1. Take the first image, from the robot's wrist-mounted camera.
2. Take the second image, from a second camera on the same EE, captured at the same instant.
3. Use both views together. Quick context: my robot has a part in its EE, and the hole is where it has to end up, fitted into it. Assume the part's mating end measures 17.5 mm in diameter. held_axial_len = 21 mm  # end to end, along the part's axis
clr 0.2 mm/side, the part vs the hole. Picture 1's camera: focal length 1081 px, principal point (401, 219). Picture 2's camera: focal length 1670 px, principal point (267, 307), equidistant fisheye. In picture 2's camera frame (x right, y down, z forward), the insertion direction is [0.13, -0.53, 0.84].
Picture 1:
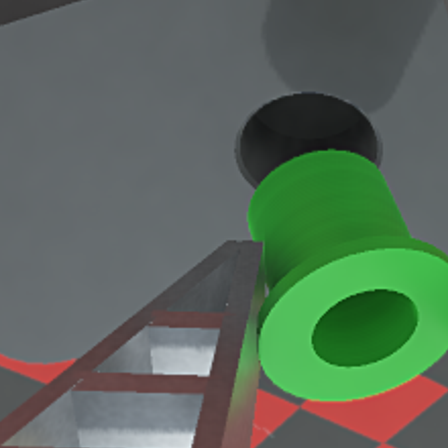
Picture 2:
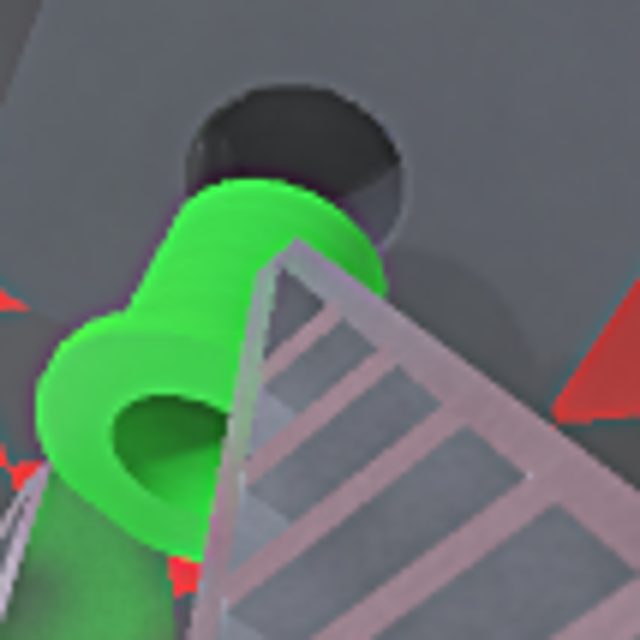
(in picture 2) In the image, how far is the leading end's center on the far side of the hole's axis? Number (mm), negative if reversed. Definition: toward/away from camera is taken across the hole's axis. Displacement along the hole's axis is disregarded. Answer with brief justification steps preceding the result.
Picture 2: leading end at (276, 269), hole at (297, 186)
Picture 1: leading end at (318, 207), hole at (309, 152)
Let g be the gap along the axis, d the offset away from picture 2's camera, and s the offset to the right in picture 2
s ≈ -0.1 mm
In picture 2 it looks 6.7 mm out along the axis: 0.49 g + 0.87 d = 6.7
In picture 1 it looks 6.7 mm out along the axis: 0.62 g - 0.42 d - 0.66 s = 6.7
Solving: g = 11.5 mm, d = 1.2 mm
Answer: +1.2

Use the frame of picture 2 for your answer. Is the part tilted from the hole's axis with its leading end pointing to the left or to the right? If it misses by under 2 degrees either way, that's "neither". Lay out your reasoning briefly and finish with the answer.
Leading end at (276, 269)
20 mm back along its center line: (194, 451)
If it were straight, that would be at (240, 420)
The difference has a component of 38.4 px to the left
At about 14.46 px/mm, that's 38.4 / 14.46 = 2.7 mm
Its tail end leans asin(2.7 / 20) = 8° that way, so its leading end points to the right
Answer: right

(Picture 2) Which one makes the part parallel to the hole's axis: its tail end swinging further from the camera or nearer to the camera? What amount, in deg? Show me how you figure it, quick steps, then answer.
If it were straight, the part would be seen about 32° from end-on
It's seen about 44° from end-on
Its tail end leans 44 - 32 = 12° further from the camera, so its leading end points nearer to the camera
Answer: nearer, 12 degrees
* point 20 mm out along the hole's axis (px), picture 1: (309, 259)
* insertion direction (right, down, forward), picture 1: [-0.06, -0.67, 0.74]
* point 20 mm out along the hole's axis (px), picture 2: (267, 315)
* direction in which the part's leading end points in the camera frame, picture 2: [0.29, -0.65, 0.70]
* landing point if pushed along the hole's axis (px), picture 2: (292, 199)
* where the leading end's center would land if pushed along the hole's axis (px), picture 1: (317, 148)
